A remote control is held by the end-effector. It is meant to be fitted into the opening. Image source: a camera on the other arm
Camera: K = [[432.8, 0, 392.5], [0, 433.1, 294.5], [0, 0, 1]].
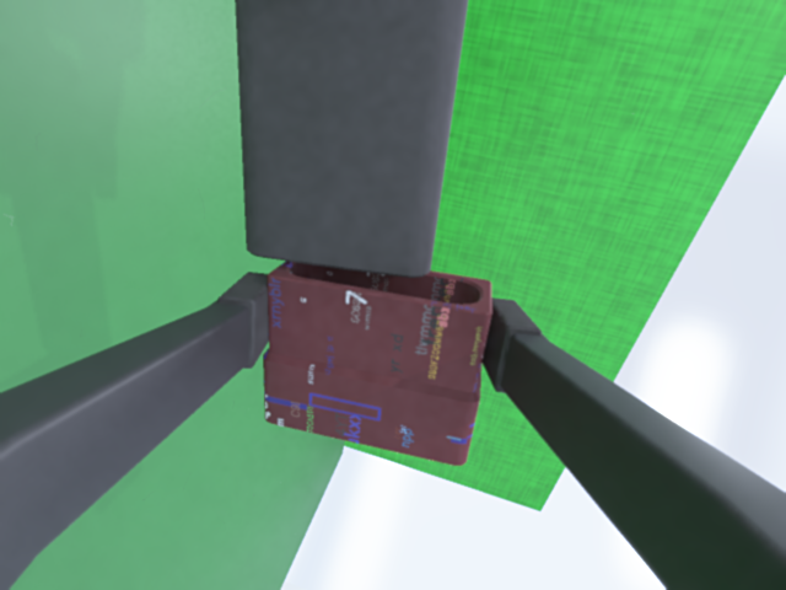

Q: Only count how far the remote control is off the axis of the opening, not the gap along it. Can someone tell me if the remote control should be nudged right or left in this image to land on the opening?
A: It should be nudged right.
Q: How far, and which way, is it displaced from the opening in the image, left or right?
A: 11.0 mm left
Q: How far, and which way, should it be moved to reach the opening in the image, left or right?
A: 11.0 mm right
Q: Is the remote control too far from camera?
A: Yes
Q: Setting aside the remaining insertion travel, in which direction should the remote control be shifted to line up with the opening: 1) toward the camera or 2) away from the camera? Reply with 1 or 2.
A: 1
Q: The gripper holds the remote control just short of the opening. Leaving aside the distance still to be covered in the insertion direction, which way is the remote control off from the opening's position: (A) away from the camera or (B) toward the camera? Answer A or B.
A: A
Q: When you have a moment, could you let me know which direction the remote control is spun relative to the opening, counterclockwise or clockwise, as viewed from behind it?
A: Counterclockwise
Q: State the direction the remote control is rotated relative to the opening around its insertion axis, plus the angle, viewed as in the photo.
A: counterclockwise, 5°
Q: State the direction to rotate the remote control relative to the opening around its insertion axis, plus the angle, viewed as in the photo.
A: clockwise, 5°
